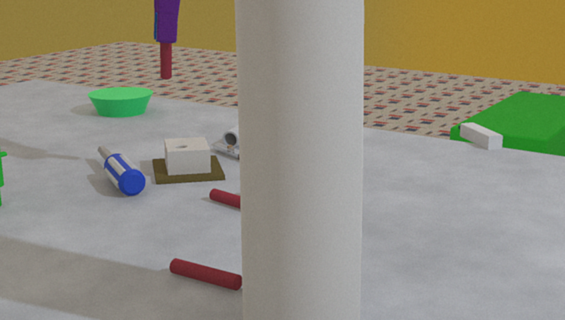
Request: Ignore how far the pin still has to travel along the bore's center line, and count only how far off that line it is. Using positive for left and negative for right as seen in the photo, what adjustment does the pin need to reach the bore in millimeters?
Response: -9.2 mm
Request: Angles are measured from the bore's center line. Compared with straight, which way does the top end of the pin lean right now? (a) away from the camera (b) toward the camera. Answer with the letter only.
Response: b
